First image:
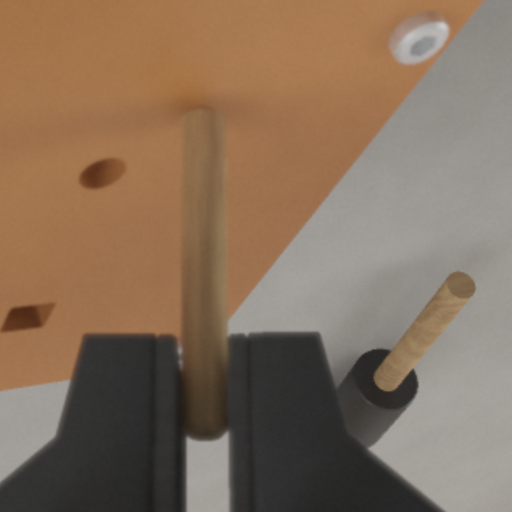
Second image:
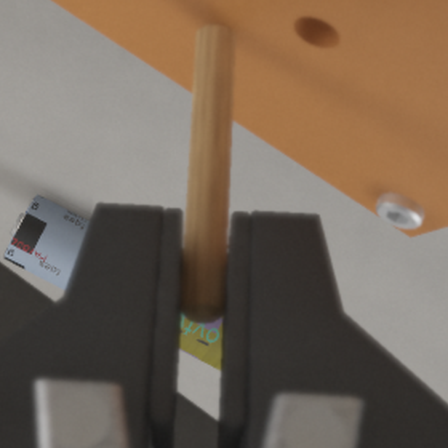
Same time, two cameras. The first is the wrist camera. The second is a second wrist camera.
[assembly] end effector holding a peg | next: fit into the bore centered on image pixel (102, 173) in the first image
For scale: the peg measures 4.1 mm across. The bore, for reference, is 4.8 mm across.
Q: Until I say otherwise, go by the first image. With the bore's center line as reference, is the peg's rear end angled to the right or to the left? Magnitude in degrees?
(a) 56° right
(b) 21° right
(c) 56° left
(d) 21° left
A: d
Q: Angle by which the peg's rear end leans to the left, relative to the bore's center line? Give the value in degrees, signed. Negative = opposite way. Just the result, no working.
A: 21
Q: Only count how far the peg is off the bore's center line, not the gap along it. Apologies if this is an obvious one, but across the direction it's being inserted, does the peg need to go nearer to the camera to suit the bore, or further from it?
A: further
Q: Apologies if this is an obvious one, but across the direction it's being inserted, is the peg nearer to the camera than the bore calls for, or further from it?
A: nearer
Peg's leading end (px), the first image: (203, 114)
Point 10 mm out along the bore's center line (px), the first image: (139, 262)
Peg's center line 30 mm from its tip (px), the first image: (205, 423)
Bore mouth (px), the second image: (316, 32)
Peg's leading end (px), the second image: (216, 30)
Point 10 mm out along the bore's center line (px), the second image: (278, 115)
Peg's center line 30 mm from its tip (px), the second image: (202, 306)
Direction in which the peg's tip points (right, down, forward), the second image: [0.06, -0.89, 0.46]
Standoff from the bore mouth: 0.7 mm
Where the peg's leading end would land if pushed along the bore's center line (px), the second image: (218, 25)
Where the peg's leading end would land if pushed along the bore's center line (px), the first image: (200, 108)
